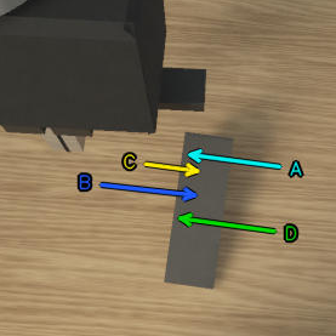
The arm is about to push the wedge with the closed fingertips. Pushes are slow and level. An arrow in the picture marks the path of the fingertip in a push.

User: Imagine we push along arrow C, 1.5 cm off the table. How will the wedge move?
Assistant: It slides, and turns clockwise by about 20° (seen from above).

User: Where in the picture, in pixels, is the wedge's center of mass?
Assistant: [202, 194]

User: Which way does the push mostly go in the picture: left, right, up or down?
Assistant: right

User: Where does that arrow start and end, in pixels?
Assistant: From [145, 164] to [196, 171]
